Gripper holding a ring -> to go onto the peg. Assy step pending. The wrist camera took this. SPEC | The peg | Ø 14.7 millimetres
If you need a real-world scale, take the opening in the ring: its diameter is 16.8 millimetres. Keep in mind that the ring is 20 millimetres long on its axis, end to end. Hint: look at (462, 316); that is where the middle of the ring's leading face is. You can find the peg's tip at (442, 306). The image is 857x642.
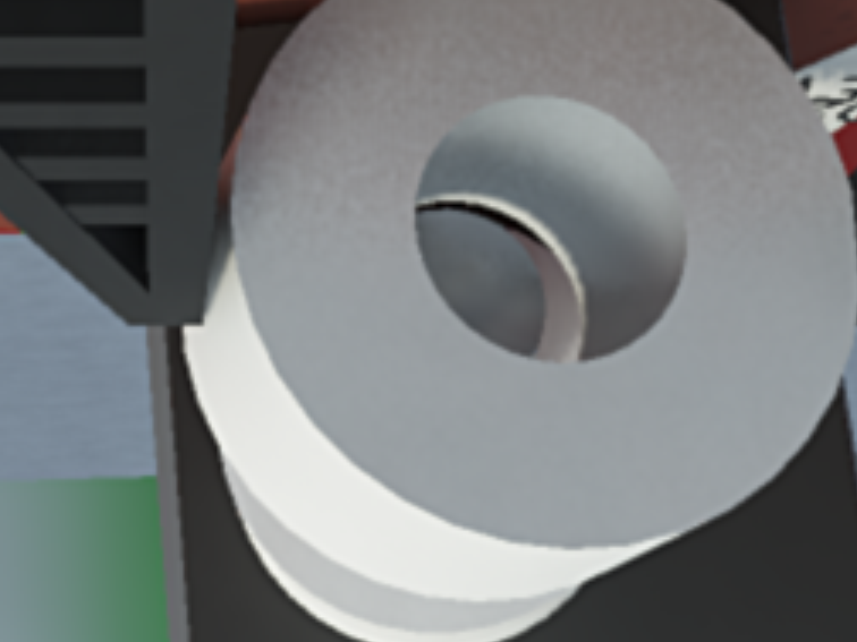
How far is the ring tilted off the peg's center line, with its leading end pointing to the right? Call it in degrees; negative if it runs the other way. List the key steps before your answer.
Leading end at (462, 316)
10 mm back along its center line: (504, 274)
If it were straight, that would be at (468, 280)
The difference has a component of 37.1 px to the right
At about 15.8 px/mm, that's 37.1 / 15.8 = 2.3 mm
Its rear end leans asin(2.3 / 10) = 13° that way, so its leading end points to the left
=> -13
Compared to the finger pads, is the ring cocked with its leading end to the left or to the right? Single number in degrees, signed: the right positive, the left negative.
-8
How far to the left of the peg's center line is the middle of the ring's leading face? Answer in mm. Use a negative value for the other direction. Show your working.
Leading end at (462, 316), peg at (442, 306)
Gap along the axis ≈ 8.9 mm
Pushed straight on, it lands at (458, 345)
Its miss has a component of 14.4 px to the right
Scale that way ≈ 13.95 px/mm
Offset = 14.4 / 13.95 = 1.0 mm
=> -1.0
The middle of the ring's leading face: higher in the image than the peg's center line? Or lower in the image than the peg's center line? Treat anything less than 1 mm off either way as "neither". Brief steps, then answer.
Leading end at (462, 316), peg at (442, 306)
Gap along the axis ≈ 8.9 mm
Pushed straight on, it lands at (458, 345)
Its miss has a component of 38.7 px toward the bottom of the picture
Scale that way ≈ 13.47 px/mm
Offset = 38.7 / 13.47 = 2.9 mm
=> lower
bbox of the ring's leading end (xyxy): [184, 53, 735, 599]
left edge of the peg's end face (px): (341, 309)
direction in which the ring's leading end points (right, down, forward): [-0.14, 0.30, 0.94]
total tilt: 14°
